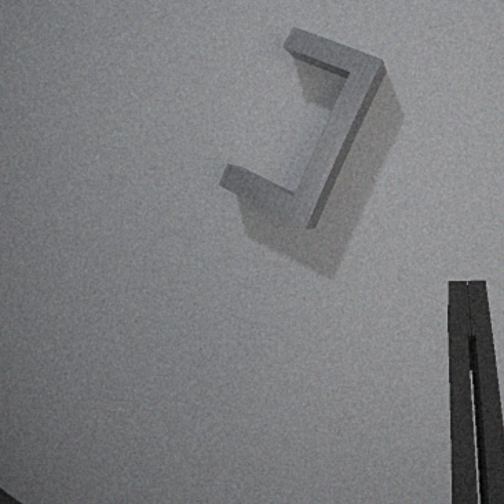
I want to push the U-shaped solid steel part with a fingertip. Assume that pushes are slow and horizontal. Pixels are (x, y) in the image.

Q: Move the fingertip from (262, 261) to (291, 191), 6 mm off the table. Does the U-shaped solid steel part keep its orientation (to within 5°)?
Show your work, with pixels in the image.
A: In the image, it goes mostly up.
The center of mass is at (314, 131).
The push's line passes through the center of mass.
Pushing up, through the center of mass, slides it with almost no turn.
Answer: Yes.
